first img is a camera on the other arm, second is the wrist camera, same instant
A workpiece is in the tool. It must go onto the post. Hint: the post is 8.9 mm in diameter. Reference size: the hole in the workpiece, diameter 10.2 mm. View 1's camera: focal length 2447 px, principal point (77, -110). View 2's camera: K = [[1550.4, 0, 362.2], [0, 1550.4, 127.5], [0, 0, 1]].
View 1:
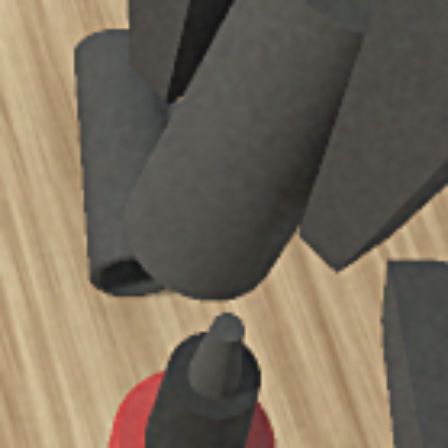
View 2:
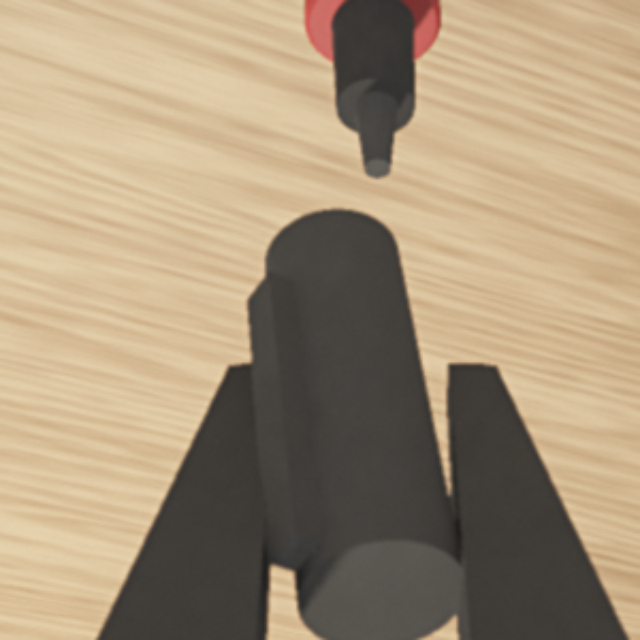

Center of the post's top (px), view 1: (228, 327)
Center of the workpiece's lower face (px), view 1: (199, 232)
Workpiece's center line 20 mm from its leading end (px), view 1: (281, 96)
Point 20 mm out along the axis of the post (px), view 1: (265, 203)
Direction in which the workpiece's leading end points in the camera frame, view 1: [-0.26, 0.60, 0.76]
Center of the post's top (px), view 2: (377, 169)
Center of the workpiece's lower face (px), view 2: (331, 259)
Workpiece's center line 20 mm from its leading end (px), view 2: (355, 420)
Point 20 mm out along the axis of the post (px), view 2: (382, 333)
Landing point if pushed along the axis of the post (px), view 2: (331, 177)
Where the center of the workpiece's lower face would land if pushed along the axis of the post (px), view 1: (183, 295)
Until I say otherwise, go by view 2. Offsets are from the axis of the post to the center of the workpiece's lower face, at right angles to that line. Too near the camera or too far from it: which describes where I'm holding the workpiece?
Too far from it.
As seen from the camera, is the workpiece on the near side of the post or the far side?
far
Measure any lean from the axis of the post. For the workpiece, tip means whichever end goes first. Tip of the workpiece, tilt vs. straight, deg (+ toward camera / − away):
-8°
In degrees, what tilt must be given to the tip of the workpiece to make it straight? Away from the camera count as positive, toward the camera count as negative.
-8°
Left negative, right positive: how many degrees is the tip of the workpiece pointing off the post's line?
-6°
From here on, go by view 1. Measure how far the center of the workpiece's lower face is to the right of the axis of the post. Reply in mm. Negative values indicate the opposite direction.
-4
